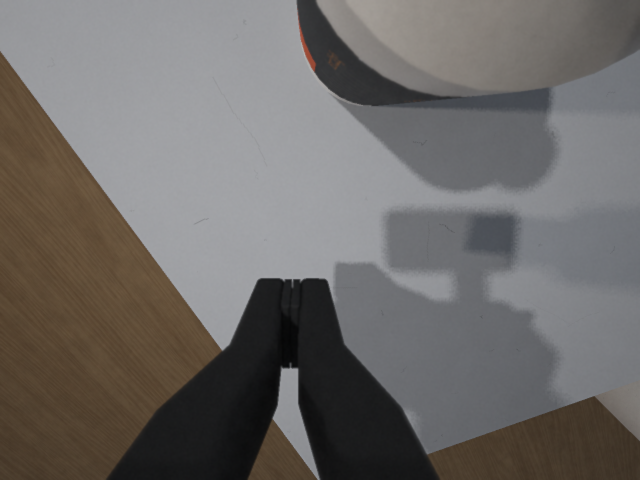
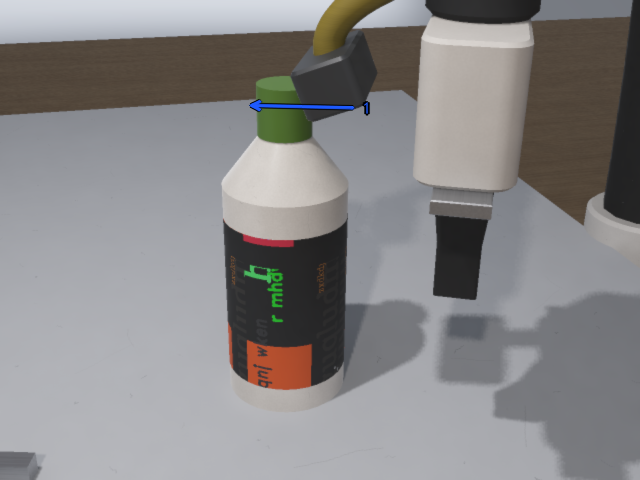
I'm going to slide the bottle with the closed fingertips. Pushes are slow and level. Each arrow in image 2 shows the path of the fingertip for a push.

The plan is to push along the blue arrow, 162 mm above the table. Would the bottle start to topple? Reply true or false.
true
